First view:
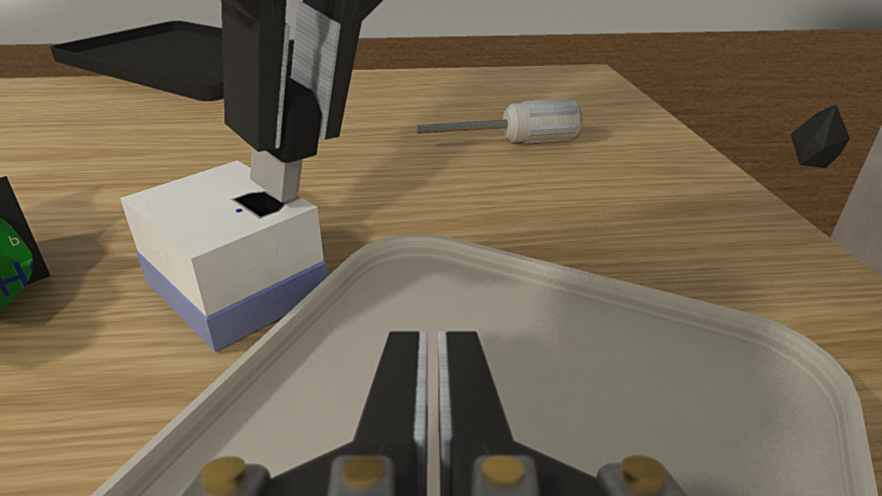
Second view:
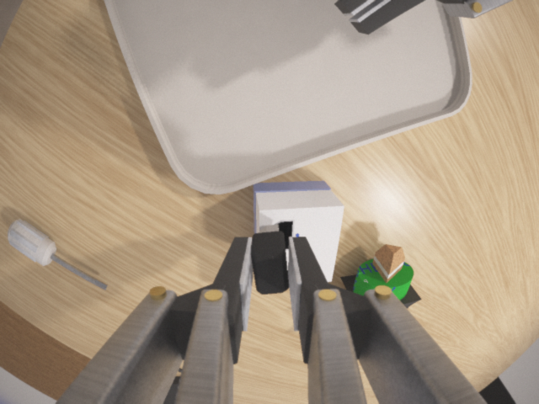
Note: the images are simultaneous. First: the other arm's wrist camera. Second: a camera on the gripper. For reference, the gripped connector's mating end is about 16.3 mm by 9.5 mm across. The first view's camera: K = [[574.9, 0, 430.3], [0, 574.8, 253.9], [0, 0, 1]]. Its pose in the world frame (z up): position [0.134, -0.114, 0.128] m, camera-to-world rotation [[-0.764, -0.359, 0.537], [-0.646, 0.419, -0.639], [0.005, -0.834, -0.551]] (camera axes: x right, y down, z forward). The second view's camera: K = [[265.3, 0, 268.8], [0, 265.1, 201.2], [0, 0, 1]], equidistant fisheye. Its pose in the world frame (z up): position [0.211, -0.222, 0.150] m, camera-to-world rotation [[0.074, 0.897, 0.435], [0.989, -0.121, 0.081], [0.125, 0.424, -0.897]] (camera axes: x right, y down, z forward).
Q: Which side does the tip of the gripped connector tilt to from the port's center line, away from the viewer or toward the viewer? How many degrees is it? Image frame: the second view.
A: 12° away
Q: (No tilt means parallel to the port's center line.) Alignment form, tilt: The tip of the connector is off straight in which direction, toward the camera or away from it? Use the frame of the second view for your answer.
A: The tip is off straight by 12° away from the camera.
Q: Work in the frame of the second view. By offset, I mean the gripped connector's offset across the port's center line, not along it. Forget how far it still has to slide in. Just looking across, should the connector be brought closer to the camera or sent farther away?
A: farther away
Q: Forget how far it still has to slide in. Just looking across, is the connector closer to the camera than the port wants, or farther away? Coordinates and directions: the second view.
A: closer
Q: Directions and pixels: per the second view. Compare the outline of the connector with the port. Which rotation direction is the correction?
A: Clockwise
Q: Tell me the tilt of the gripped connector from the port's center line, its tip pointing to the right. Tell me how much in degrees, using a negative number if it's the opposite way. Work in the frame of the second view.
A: +4
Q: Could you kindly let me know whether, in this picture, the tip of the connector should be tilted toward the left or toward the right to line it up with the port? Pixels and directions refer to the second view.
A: The tip should be tilted toward the left.
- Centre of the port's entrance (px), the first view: (260, 202)
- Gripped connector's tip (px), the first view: (276, 187)
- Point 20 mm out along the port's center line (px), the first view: (250, 146)
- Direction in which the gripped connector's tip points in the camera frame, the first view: [-0.23, 0.79, 0.57]
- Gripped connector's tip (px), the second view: (270, 240)
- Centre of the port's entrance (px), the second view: (282, 235)
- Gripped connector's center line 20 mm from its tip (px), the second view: (270, 258)
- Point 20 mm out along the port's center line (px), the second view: (289, 259)
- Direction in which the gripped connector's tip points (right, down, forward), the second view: [0.00, -0.25, 0.97]
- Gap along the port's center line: 3 mm
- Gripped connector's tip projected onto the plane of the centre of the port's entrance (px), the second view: (269, 236)
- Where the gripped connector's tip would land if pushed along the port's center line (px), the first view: (278, 196)
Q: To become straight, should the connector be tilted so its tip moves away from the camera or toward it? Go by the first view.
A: It should be tilted so its tip moves toward the camera.
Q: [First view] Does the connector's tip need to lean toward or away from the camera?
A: It needs to lean toward the camera.
